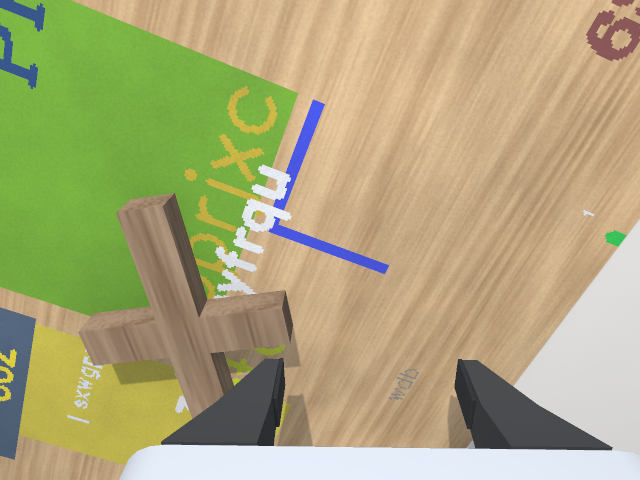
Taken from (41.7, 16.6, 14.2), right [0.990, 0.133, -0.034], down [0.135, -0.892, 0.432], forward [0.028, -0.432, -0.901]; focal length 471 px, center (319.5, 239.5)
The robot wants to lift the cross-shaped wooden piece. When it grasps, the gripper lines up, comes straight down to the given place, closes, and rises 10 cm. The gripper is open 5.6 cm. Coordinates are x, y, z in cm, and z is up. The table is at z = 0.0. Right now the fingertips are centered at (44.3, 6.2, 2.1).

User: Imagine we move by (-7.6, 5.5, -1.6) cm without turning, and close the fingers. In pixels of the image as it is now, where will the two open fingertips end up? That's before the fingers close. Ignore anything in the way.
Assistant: (60, 165) and (242, 163)

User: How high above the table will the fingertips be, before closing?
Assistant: 0.5 cm

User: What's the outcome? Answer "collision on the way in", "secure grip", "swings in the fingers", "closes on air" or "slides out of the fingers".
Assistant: closes on air

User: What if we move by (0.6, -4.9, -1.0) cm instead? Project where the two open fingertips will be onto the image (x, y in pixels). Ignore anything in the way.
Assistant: (289, 453) and (432, 455)
